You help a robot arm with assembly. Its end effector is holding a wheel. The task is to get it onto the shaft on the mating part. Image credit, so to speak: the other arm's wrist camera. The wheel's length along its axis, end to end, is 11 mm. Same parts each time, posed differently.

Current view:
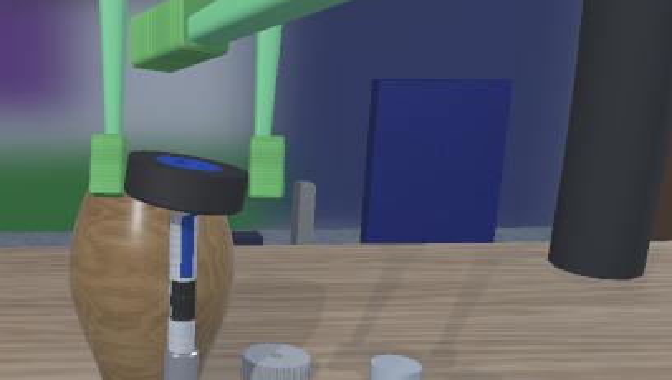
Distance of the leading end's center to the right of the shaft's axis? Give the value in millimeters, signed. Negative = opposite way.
-0.5
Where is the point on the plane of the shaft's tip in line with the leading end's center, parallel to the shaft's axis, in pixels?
[182, 216]

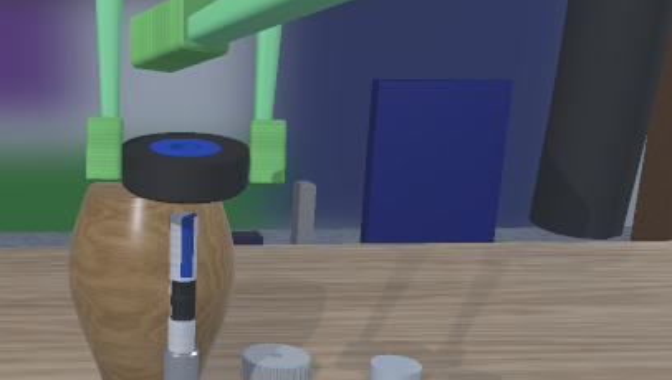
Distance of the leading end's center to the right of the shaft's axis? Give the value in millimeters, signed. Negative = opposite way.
-0.1
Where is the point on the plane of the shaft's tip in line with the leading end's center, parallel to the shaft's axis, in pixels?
[183, 221]

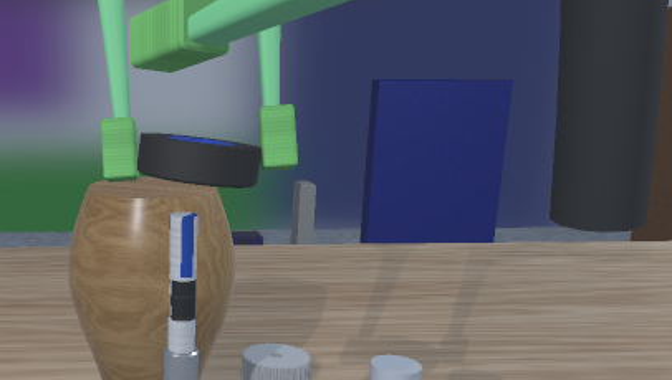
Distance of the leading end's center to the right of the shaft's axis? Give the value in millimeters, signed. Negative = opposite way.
3.3
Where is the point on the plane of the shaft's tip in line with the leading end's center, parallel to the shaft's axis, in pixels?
[195, 215]

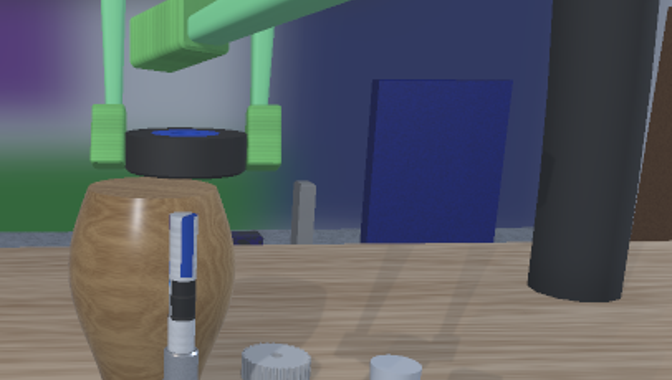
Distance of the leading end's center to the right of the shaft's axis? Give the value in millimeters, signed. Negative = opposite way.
0.0
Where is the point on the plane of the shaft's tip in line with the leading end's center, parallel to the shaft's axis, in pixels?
[183, 214]

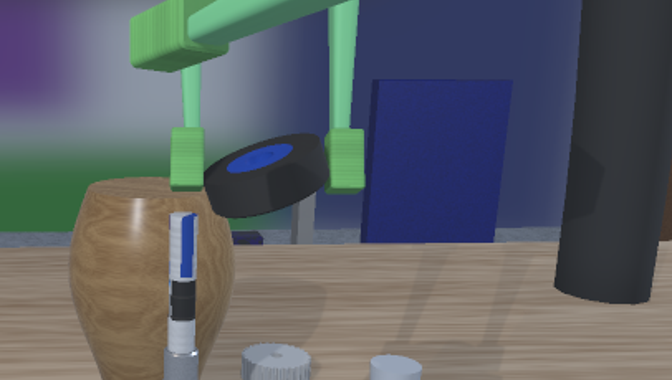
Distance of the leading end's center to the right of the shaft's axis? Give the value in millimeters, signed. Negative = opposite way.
24.3
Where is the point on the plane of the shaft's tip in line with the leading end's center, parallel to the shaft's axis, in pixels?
[269, 216]

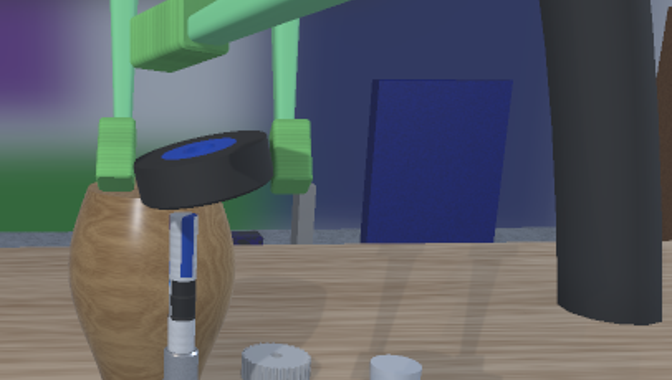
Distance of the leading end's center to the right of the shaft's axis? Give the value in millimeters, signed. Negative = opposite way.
6.1
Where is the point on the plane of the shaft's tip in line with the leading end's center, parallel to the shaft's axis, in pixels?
[206, 233]

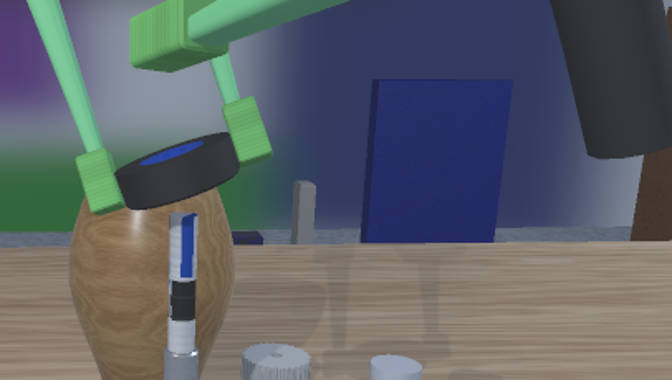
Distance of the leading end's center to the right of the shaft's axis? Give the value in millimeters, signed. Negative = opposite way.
-0.3
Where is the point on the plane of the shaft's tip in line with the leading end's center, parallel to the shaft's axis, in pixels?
[182, 215]

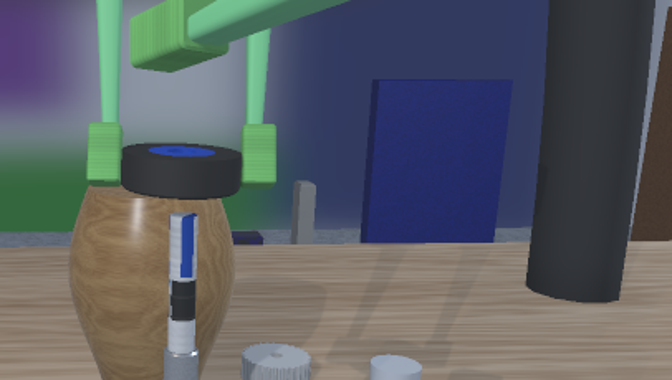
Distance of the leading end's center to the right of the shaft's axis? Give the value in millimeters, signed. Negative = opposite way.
-1.3
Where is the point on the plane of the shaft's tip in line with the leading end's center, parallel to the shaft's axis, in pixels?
[179, 213]
